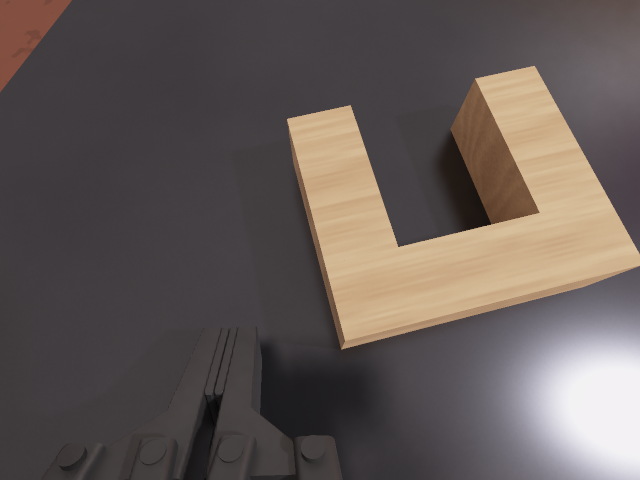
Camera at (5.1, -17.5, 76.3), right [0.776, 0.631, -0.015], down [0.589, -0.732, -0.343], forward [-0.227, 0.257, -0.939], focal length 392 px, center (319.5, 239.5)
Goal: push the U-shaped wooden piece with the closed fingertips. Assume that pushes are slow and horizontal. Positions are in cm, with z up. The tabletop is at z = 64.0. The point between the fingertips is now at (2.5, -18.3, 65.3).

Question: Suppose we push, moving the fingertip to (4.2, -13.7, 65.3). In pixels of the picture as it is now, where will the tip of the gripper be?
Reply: (383, 254)

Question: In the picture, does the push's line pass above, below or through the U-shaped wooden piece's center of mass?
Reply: Through it

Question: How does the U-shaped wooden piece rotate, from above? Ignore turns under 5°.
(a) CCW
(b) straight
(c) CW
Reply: b
